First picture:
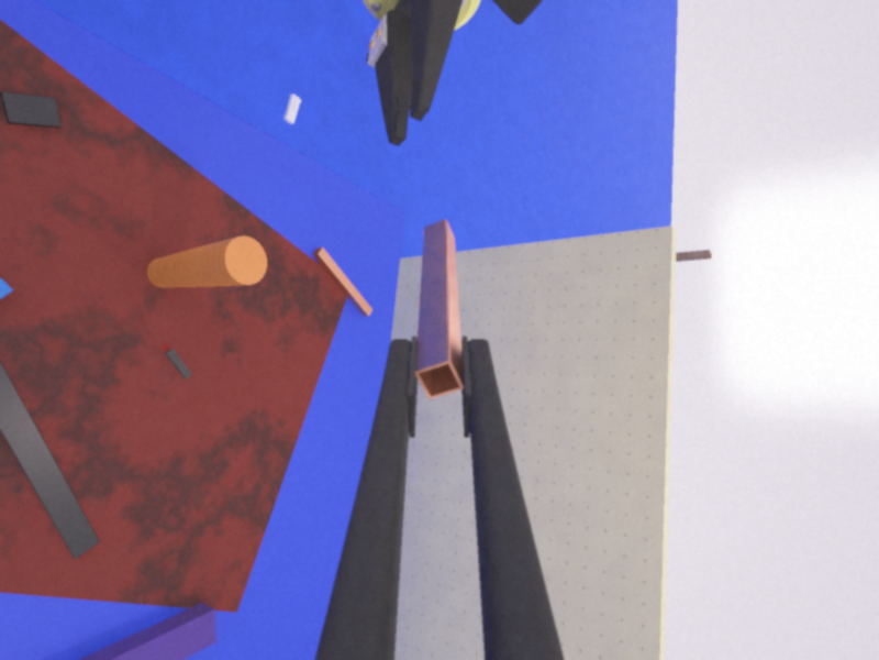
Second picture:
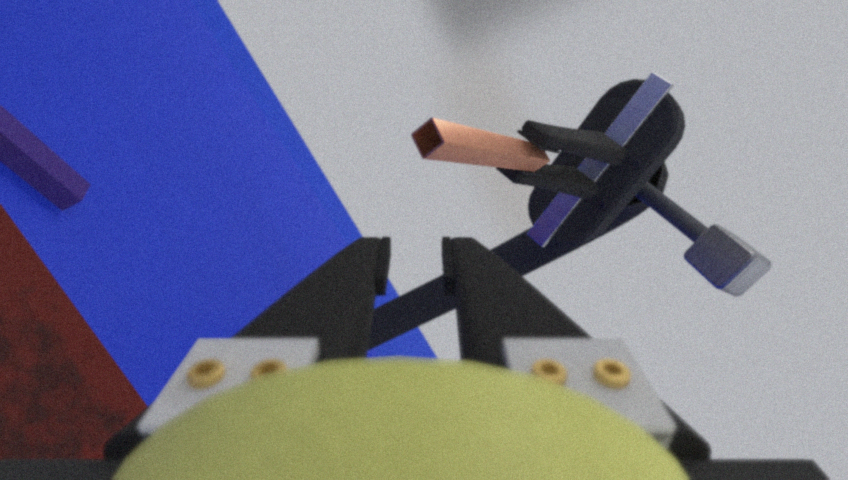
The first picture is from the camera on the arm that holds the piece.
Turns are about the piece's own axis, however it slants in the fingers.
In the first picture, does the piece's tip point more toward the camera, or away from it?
Away
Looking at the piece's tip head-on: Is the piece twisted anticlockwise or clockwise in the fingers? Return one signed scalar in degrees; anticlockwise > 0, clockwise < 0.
-22
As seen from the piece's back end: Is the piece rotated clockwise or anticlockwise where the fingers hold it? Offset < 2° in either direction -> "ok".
Anticlockwise
